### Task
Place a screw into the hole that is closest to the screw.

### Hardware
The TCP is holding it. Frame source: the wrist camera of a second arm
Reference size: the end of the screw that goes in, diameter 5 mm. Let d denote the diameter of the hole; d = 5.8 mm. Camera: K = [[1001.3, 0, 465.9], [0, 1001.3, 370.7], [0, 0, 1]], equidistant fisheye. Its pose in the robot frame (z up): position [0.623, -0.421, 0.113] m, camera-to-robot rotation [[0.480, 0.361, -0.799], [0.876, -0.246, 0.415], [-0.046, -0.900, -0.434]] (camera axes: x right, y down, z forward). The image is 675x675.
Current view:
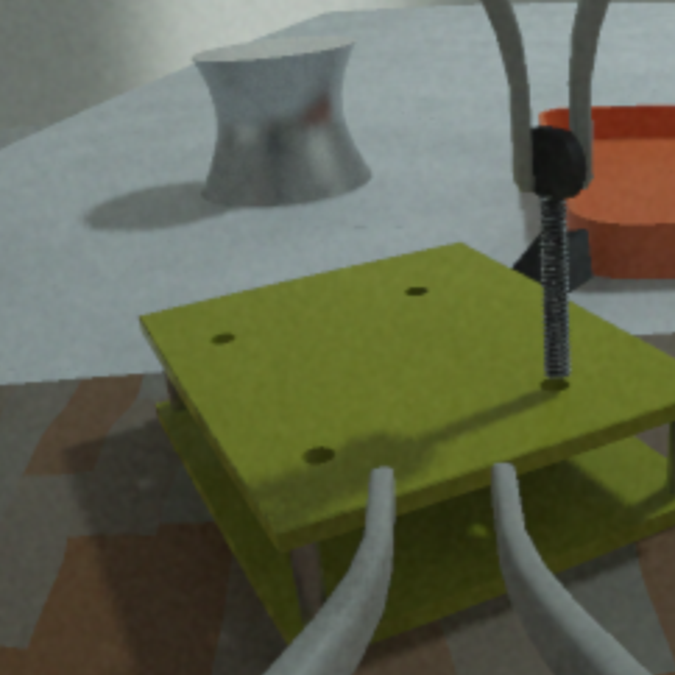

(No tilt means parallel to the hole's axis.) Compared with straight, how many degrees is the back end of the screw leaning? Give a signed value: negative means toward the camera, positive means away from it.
+3°

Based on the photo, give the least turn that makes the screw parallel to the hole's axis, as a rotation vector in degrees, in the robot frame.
[1, 3, 0]

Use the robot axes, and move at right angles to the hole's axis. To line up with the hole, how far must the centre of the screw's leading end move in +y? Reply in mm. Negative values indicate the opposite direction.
0.6

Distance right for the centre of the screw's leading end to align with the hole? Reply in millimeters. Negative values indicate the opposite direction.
-0.5

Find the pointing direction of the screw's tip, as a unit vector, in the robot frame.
[0.05, -0.02, -1.00]
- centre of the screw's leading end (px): (557, 375)
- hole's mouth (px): (554, 384)
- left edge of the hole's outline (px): (539, 385)
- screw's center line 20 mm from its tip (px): (554, 271)
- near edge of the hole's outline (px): (554, 391)
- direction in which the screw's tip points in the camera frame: [0.06, 0.92, 0.39]
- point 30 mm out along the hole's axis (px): (552, 232)
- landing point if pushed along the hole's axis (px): (557, 389)
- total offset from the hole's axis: 1.9 mm
